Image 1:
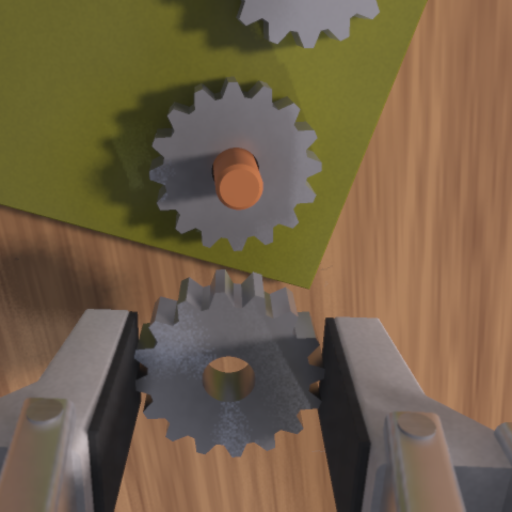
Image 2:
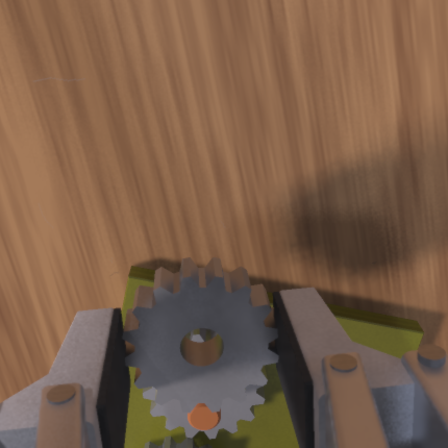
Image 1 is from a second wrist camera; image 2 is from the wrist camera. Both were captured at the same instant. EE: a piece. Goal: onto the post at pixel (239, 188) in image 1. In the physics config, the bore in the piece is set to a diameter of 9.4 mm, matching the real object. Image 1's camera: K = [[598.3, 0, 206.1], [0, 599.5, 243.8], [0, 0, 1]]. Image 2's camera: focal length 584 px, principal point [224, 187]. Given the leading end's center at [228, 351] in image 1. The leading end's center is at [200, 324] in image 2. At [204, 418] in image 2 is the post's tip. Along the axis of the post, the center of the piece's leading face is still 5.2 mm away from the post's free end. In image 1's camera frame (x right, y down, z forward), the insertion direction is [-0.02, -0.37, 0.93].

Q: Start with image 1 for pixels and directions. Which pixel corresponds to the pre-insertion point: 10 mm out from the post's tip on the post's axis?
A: [243, 206]

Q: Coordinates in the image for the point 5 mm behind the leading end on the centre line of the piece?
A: [228, 366]

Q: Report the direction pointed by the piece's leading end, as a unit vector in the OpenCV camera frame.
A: [0.03, -0.37, 0.93]

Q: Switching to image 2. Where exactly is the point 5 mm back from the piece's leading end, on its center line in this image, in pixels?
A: [201, 336]

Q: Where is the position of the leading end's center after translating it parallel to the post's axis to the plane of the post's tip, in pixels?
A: [201, 312]

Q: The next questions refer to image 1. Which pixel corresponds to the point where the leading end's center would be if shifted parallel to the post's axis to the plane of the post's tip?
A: [227, 337]

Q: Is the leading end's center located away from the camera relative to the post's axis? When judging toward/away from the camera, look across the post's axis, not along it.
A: yes

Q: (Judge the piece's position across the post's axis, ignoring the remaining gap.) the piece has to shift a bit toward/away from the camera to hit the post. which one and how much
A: toward, 29.9 mm

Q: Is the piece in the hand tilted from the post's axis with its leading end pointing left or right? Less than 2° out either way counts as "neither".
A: right
